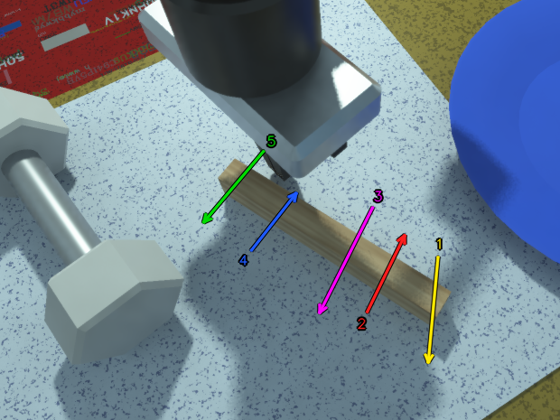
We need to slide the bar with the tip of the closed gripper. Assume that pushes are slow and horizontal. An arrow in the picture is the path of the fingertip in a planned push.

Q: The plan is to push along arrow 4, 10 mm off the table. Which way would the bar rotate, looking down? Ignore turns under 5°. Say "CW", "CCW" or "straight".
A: CW
